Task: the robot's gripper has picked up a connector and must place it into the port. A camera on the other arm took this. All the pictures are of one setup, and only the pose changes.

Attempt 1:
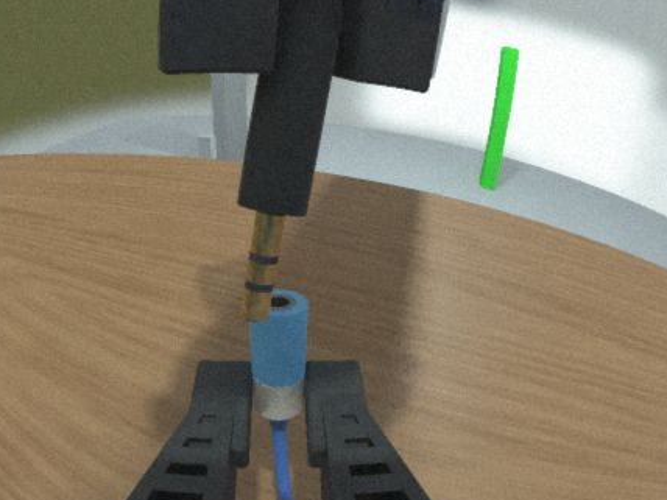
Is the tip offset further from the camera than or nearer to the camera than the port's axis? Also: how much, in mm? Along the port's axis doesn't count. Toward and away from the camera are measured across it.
17.5 mm nearer
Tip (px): (254, 318)
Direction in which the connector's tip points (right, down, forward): [-0.17, 0.92, 0.37]

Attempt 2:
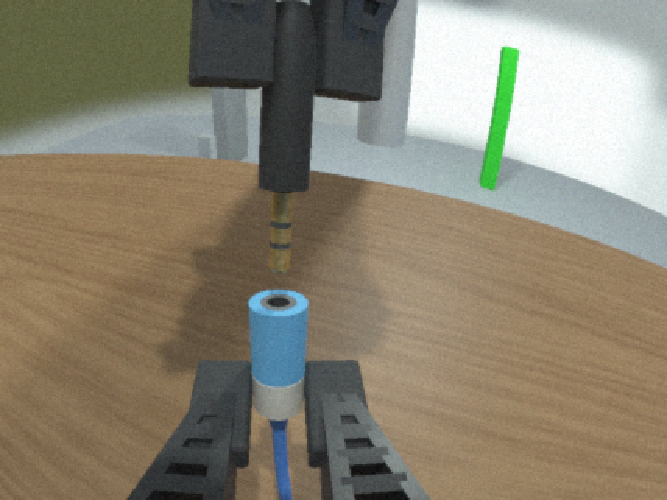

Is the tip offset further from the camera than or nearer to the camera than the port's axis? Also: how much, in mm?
0.2 mm further
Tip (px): (279, 270)
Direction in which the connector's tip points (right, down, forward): [-0.05, 0.91, 0.41]

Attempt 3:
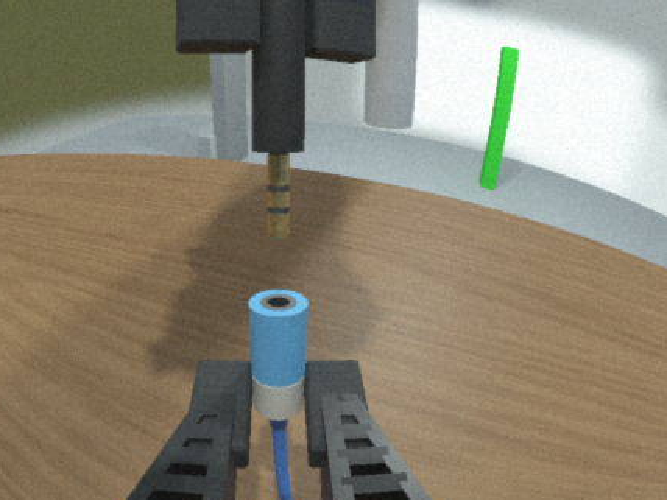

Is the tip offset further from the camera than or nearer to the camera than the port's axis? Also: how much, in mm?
0.0 mm
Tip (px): (278, 236)
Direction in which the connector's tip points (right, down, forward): [0.00, 0.90, 0.44]

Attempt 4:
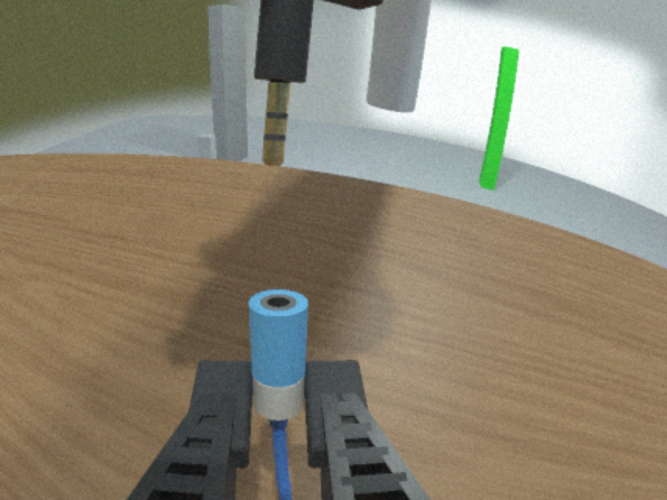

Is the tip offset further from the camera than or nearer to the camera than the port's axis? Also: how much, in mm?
2.7 mm further
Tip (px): (272, 164)
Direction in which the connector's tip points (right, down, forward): [-0.08, 0.87, 0.49]

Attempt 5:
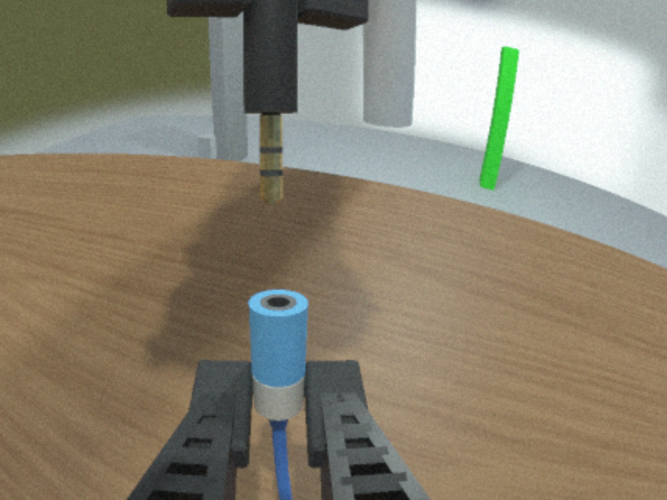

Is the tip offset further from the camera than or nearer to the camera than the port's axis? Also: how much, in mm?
0.9 mm nearer
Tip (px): (271, 201)
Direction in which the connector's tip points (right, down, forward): [0.01, 0.90, 0.43]

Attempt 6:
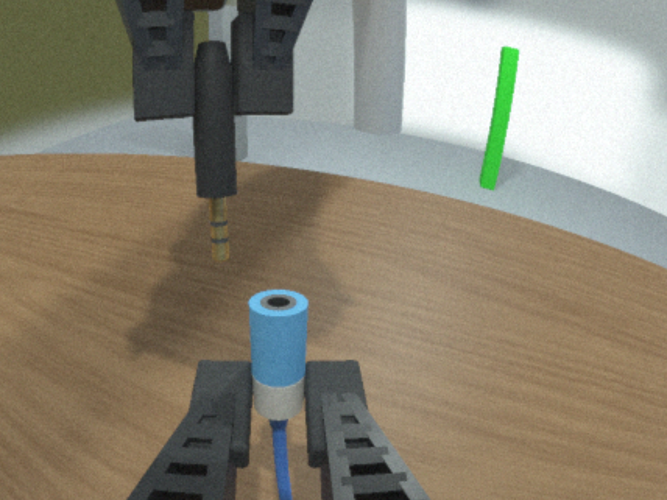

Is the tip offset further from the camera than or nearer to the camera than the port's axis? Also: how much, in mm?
15.5 mm further
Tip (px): (221, 260)
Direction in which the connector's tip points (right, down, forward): [0.01, 0.90, 0.44]

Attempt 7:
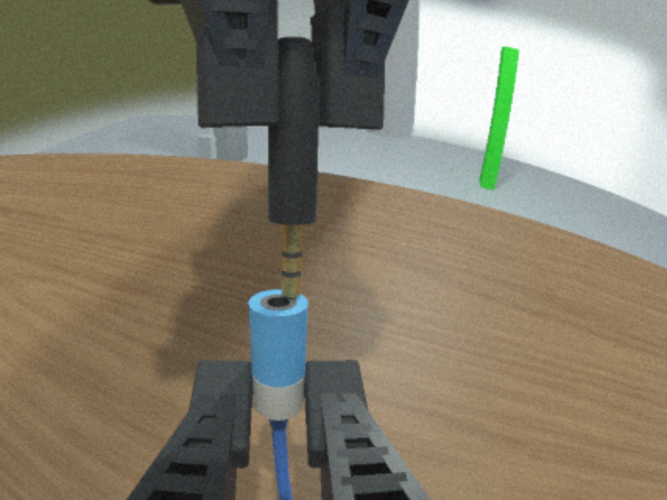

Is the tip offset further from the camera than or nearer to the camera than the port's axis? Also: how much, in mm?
2.2 mm further
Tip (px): (291, 295)
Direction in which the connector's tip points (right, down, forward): [0.00, 0.91, 0.41]

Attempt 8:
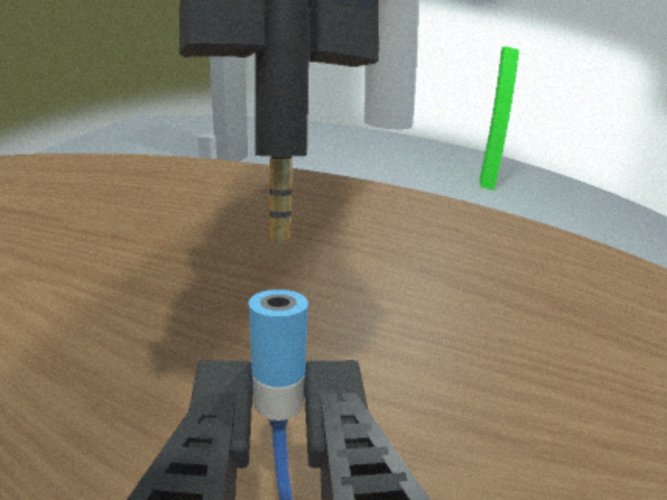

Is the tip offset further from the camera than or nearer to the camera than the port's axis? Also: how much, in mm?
0.1 mm further
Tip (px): (280, 240)
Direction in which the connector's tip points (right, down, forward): [-0.01, 0.90, 0.44]
